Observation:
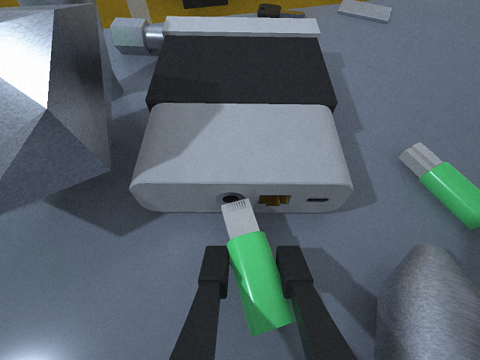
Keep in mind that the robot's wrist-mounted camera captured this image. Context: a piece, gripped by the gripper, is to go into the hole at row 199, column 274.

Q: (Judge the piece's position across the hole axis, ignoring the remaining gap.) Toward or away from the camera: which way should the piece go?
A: Away from the camera

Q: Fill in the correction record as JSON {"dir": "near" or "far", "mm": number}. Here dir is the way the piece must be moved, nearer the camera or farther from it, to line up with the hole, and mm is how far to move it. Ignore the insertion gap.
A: {"dir": "far", "mm": 1.5}

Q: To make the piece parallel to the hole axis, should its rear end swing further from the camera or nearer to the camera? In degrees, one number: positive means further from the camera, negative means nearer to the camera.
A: -2

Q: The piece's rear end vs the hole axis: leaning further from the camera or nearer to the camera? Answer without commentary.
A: Further

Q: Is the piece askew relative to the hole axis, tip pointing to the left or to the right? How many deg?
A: Left, 16°

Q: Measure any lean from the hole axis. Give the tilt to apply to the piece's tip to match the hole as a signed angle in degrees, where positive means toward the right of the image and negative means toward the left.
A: +16°

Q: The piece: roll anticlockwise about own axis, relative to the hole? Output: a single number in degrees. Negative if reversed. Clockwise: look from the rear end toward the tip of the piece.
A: +1

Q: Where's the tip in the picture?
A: [234, 204]

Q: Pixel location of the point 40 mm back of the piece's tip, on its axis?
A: [267, 308]

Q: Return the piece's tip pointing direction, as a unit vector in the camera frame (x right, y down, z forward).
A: [-0.28, -0.82, 0.49]

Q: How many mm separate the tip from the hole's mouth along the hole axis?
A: 2.7 mm

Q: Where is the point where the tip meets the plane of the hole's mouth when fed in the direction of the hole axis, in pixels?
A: [235, 199]
